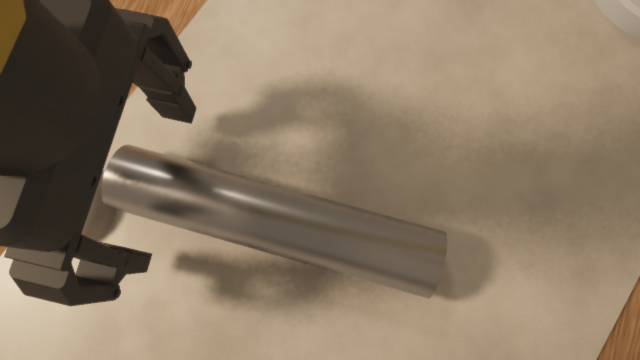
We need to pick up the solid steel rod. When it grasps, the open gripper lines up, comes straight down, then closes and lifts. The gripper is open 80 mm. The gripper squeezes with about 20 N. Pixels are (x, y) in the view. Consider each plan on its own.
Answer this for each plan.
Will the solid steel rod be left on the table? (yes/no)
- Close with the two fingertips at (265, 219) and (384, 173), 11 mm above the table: yes
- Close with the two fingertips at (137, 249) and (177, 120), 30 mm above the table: yes
